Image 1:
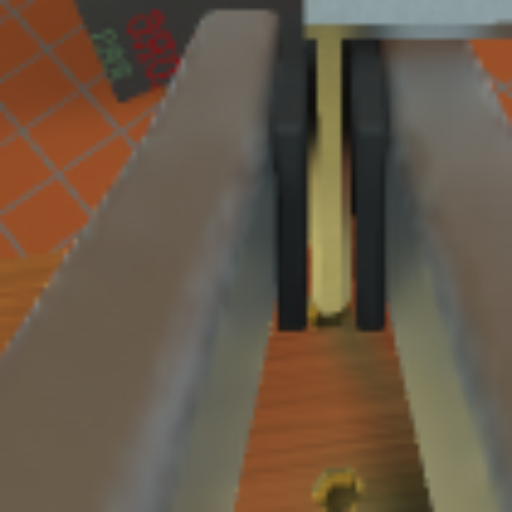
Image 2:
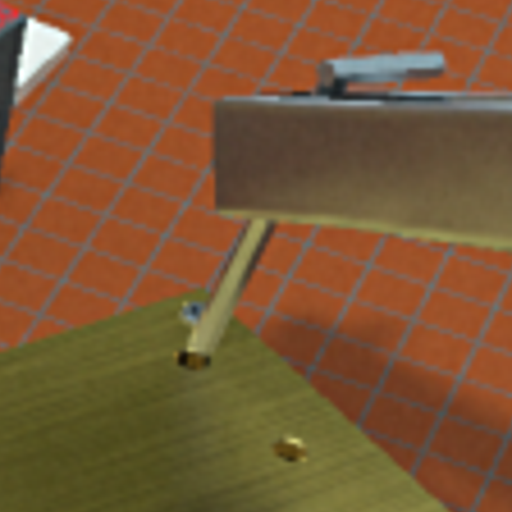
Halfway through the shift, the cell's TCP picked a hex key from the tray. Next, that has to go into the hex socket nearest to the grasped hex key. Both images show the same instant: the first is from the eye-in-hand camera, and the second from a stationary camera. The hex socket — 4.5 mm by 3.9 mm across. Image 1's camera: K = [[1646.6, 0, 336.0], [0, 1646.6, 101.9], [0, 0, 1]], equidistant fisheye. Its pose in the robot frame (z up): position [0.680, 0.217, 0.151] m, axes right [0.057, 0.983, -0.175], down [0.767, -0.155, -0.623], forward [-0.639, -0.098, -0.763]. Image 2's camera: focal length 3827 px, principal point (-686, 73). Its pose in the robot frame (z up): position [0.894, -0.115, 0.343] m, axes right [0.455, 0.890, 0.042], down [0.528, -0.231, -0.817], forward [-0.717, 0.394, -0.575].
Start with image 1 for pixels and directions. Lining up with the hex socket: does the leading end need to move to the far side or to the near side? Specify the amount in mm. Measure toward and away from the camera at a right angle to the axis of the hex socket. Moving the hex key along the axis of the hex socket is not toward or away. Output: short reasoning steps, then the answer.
Image 1: leading end at (331, 299), hex socket at (326, 308)
Image 2: leading end at (200, 347), hex socket at (192, 358)
Let g be the gap along the axis, d the offset away from image 1's camera, and s the offset to the right in image 1
s ≈ 0.8 mm
In image 1 it looks 0.7 mm out along the axis: 0.55 g + 0.83 d = 0.7
In image 2 it looks 1.7 mm out along the axis: 0.79 g + 0.32 d + 0.52 s = 1.7
Solving: g = 1.8 mm, d = -0.3 mm
Answer: Far side, 0.3 mm
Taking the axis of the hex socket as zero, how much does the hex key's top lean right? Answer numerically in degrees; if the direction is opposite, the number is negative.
8
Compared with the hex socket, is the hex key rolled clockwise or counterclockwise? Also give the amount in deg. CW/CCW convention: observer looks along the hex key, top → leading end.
Unclear from this view: somewhere between 23° clockwise and 14° counterclockwise. I'd look again from closer, or from another side.
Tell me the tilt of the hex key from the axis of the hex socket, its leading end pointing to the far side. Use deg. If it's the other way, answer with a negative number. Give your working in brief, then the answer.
If it were straight, the hex key would be seen about 34° from end-on
It's seen about 27° from end-on
Its top leans 34 - 27 = 7° to the near side, so its leading end points to the far side
Answer: 7
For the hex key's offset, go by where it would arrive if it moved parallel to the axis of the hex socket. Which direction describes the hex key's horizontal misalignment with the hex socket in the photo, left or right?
Right
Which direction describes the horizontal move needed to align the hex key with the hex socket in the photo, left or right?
Left
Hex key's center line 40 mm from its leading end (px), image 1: (329, 79)
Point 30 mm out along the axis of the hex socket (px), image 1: (266, 134)
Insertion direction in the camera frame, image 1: [0.17, 0.62, 0.76]
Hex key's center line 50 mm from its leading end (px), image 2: (340, 66)
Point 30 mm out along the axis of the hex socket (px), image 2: (231, 187)
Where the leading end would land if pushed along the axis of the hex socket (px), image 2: (198, 357)
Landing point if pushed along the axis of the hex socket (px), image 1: (334, 309)
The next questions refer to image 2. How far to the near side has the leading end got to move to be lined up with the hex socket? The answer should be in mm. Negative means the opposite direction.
0.5
